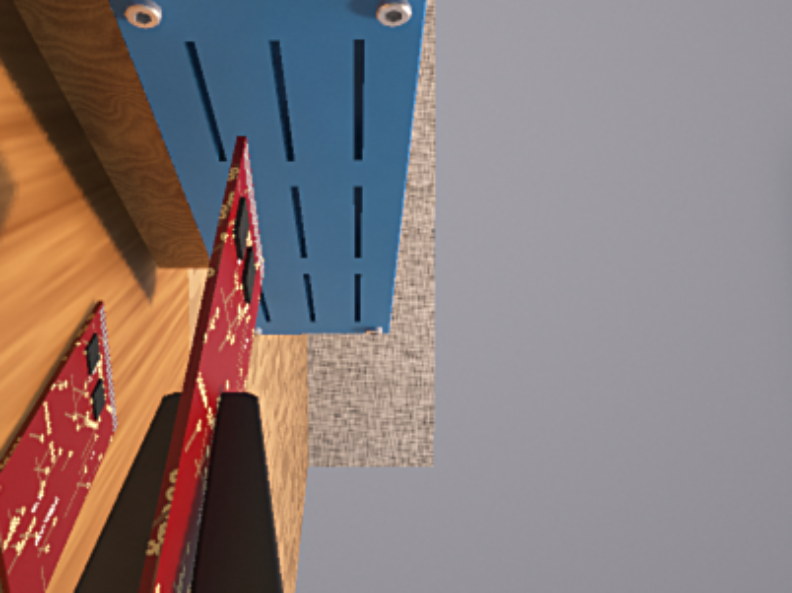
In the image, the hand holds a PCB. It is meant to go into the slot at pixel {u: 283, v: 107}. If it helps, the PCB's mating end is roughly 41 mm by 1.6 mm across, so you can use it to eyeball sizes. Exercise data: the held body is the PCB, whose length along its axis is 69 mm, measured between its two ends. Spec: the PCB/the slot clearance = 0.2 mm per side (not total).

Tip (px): [252, 208]
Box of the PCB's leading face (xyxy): [237, 135, 264, 268]
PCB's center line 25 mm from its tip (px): [230, 328]
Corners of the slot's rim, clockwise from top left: [268, 40], [279, 40], [294, 161], [286, 161]
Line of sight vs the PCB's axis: 54°
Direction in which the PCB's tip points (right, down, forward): [0.06, -0.72, 0.69]
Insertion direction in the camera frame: [0.00, -0.83, 0.56]
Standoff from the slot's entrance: 19.3 mm
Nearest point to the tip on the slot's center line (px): [278, 194]
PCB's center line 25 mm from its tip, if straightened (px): [242, 339]
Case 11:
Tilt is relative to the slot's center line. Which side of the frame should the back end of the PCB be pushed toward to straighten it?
Right
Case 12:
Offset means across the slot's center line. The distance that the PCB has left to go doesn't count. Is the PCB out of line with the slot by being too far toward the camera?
No
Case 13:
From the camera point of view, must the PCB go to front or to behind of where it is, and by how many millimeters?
To front, 6.3 mm
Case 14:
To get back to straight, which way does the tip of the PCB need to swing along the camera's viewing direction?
Toward the camera
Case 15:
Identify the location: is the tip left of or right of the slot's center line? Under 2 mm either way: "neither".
Left
